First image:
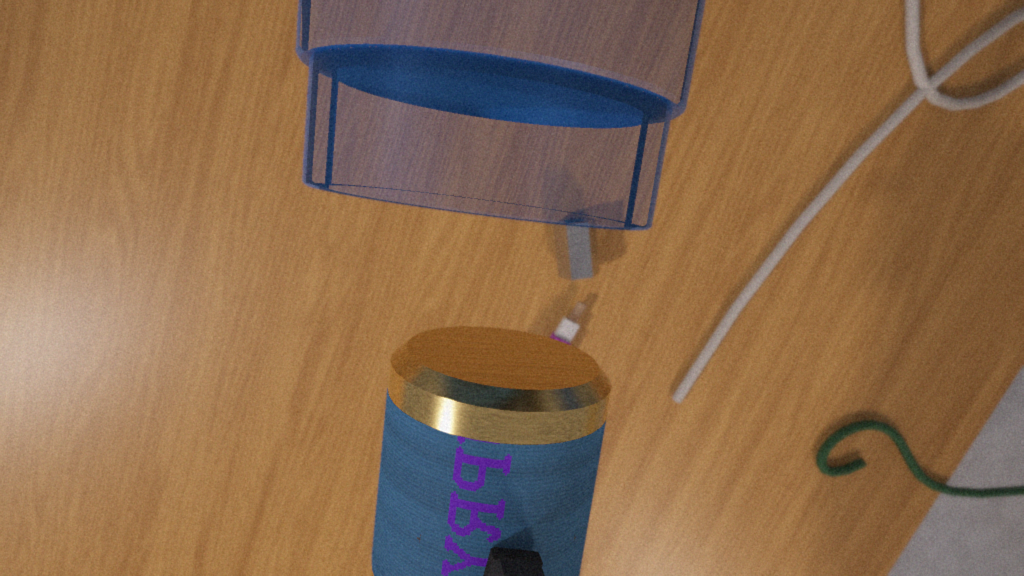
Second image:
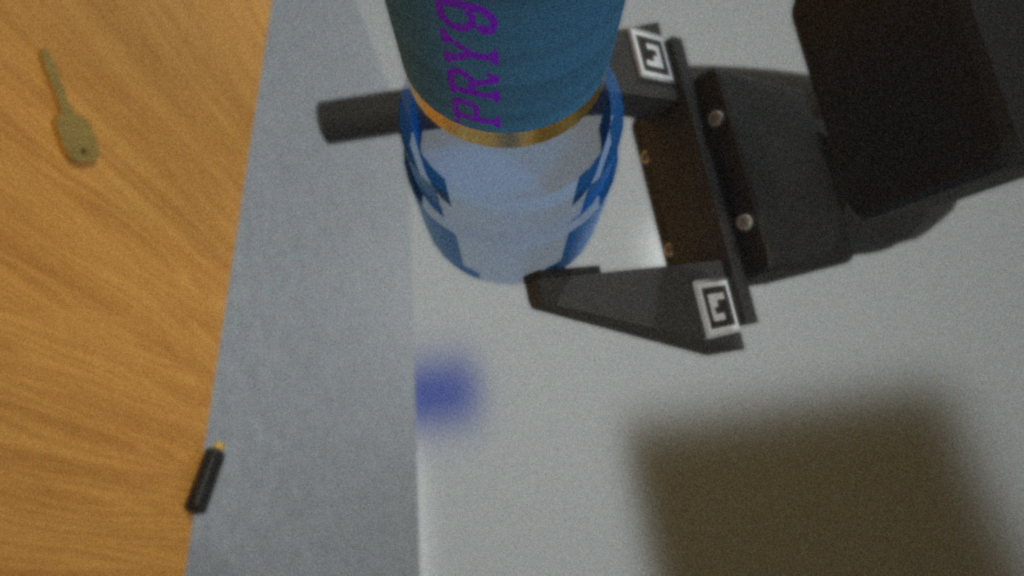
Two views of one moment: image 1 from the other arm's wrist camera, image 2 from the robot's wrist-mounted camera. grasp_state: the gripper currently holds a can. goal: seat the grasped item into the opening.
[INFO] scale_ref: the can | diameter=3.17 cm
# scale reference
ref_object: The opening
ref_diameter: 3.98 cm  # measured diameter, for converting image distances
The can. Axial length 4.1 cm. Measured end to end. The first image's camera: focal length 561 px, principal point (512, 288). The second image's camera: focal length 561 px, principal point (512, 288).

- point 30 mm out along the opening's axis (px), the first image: (455, 414)
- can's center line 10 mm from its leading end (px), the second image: (505, 20)

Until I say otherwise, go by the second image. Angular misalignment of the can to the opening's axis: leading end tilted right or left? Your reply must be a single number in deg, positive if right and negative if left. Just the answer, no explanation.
0
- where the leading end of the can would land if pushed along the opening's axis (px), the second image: (507, 135)
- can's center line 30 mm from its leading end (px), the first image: (478, 539)
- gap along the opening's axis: 21 mm
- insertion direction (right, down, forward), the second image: [0.00, 0.27, 0.96]
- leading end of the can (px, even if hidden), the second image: (506, 66)
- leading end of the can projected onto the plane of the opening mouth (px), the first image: (522, 209)
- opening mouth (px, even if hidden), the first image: (481, 205)

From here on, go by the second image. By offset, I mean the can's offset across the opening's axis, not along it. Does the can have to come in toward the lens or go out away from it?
out
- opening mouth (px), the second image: (510, 108)
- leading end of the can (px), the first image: (503, 353)
